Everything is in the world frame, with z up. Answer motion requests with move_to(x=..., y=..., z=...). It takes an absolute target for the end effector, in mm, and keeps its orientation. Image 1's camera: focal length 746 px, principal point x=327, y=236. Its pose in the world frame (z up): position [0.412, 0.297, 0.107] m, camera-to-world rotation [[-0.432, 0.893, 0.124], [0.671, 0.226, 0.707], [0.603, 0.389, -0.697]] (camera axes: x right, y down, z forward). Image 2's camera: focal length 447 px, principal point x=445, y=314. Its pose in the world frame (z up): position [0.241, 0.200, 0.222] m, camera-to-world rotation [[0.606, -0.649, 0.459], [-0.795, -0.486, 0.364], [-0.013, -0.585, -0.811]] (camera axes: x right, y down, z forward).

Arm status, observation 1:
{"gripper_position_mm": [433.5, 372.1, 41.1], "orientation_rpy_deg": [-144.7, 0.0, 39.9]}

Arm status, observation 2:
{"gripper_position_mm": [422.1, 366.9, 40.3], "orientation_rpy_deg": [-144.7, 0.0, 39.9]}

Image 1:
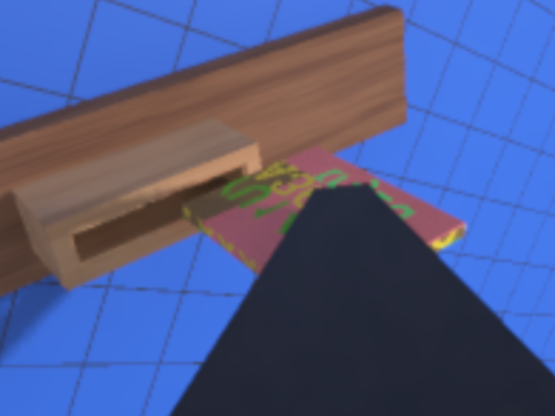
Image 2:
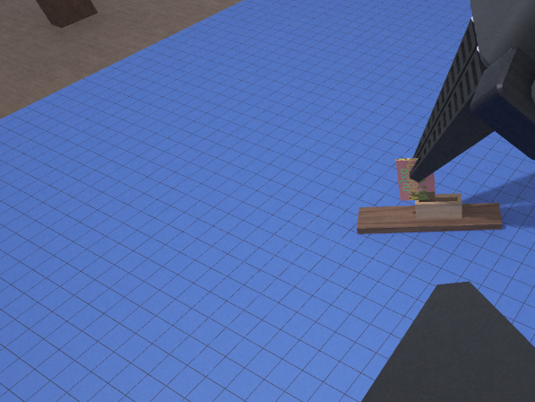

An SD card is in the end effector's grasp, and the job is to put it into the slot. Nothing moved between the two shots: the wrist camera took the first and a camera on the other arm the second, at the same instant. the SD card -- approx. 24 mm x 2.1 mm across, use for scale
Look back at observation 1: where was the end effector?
[433.5, 372.1, 41.1]

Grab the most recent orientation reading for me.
[-144.7, 0.0, 39.9]

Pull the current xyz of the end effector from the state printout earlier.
[422.1, 366.9, 40.3]
